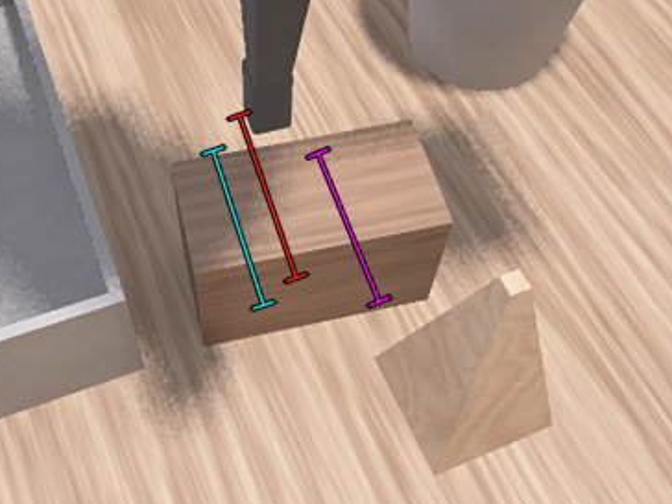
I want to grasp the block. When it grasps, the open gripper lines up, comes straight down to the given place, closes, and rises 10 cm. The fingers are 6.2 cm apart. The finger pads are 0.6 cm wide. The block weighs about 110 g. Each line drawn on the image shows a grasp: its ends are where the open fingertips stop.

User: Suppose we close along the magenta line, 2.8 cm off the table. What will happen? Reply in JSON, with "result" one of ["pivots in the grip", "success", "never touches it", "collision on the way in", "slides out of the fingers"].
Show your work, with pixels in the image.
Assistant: Open fingertips: [317, 153] and [379, 301]
Way in: clear.
The fingers overlap it by 2.4 cm from their tips.
Width at the pads: 4.1 cm
Once gripped, the pads press on it head-on.
Weight: about 110 g
Center of mass: [305, 235], 1.4 cm horizontally from the middle of where it's gripped
The pads can hold that.
Answer: {"result": "success"}
